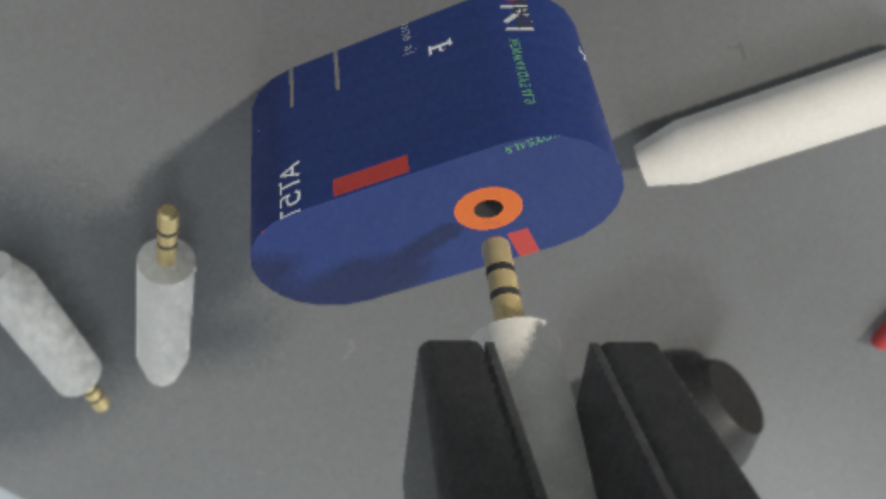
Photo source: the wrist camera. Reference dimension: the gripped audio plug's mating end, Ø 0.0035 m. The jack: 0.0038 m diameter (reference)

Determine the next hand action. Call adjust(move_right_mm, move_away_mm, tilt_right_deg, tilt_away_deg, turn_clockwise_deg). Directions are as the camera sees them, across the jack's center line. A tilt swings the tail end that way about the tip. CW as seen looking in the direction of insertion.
adjust(0.0, 0.0, 0, 0, 0)
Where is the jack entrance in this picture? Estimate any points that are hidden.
(488, 208)
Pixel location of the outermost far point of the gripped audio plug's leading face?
(495, 247)
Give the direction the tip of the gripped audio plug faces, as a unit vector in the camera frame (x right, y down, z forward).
[-0.02, -0.74, 0.67]
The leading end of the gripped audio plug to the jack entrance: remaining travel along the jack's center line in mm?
5.3 mm
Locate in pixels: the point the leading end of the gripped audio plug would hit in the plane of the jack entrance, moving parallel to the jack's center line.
(488, 208)
